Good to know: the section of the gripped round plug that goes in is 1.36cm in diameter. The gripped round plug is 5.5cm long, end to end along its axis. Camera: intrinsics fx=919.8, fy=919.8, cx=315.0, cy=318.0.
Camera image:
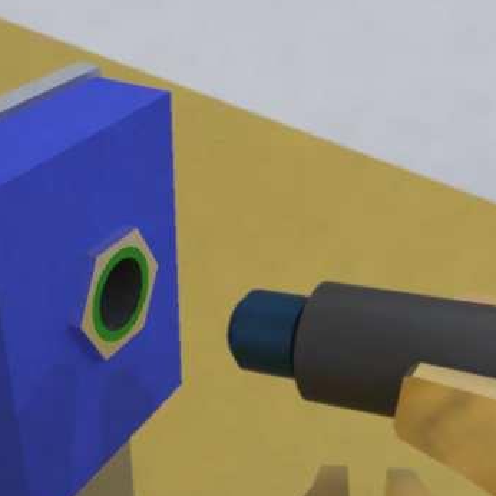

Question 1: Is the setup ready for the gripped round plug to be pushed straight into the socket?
Not yet. Tilt the gripped round plug's rear end 6° down in the image and 4° farther from the camera, pivoting on its tip. Shift the gripped round plug 9.3 mm farther from the camera. Then push it straight in.

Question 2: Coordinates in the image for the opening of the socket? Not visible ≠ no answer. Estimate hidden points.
(121, 294)

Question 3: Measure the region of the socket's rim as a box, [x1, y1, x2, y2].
[99, 257, 142, 331]

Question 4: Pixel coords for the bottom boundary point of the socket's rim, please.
(110, 331)

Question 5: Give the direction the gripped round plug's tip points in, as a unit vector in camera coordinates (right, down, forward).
[-0.92, -0.15, 0.37]

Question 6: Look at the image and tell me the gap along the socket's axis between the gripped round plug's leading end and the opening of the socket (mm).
28.4

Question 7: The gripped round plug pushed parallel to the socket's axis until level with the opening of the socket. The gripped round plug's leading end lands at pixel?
(95, 285)
